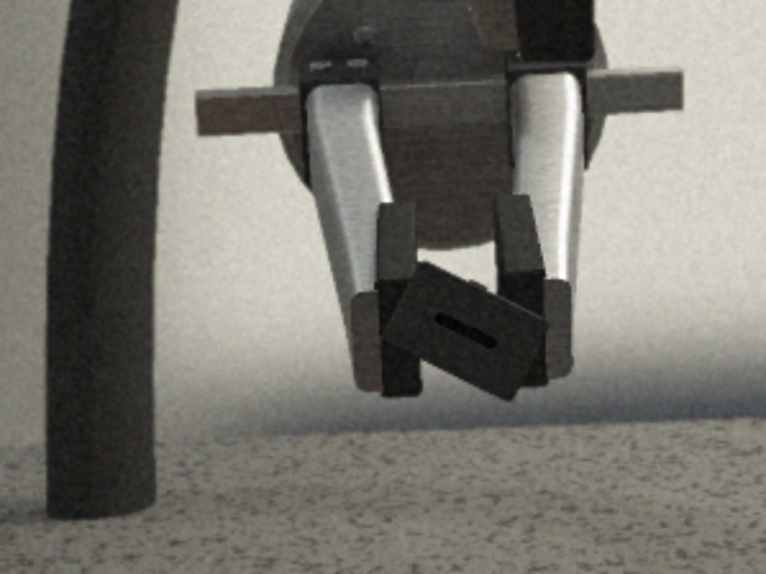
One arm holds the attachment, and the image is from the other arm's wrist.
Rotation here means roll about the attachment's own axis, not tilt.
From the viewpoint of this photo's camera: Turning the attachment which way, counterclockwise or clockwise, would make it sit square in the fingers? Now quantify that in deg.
29.5° counterclockwise
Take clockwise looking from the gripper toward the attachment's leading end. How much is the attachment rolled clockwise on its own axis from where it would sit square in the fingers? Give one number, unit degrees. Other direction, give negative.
-29.5
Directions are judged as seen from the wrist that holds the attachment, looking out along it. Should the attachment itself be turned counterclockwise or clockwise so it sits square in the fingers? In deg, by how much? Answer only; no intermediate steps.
29.5° clockwise
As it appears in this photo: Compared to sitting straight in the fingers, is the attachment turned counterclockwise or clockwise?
clockwise
